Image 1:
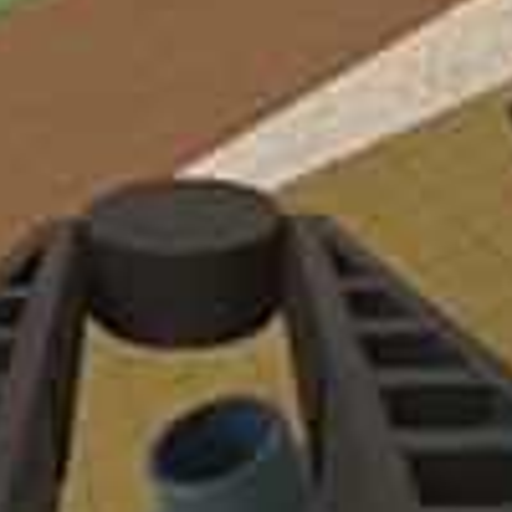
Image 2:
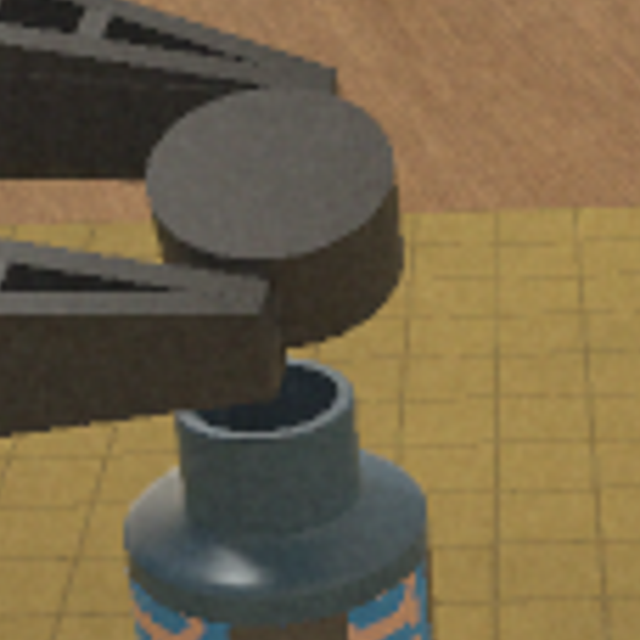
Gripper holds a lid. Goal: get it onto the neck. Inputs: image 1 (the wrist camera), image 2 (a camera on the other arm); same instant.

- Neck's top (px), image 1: (212, 440)
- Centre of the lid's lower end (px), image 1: (184, 306)
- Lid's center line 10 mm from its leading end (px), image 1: (182, 225)
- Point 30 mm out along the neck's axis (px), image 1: (110, 227)
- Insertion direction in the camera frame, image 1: [0.40, 0.83, 0.40]
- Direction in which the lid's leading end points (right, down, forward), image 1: [0.05, 0.91, 0.40]
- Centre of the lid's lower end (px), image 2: (286, 263)
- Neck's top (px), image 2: (263, 396)
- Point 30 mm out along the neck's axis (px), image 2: (233, 102)
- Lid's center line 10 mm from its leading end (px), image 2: (272, 183)
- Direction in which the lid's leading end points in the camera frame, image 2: [0.02, 0.61, 0.79]
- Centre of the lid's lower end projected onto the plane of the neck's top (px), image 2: (300, 412)
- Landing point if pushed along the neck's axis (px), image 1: (233, 411)

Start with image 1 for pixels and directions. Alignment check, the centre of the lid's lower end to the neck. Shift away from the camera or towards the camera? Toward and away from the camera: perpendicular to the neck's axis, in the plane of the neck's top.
Towards

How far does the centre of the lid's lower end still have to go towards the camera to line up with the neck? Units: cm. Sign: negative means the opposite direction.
0.37

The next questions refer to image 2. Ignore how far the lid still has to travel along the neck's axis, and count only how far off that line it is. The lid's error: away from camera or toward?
Toward the camera.

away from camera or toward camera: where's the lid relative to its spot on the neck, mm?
toward camera, 4.0 mm
